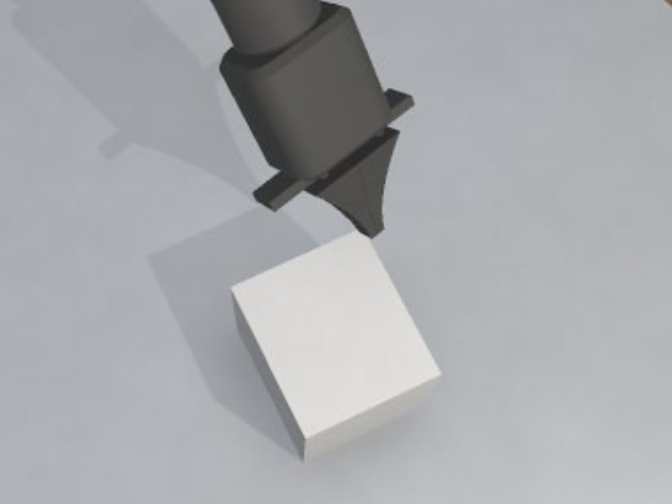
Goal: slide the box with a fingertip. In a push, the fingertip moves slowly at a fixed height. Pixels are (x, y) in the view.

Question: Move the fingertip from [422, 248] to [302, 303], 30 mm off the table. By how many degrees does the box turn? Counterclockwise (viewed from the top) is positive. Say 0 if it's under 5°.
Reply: 44
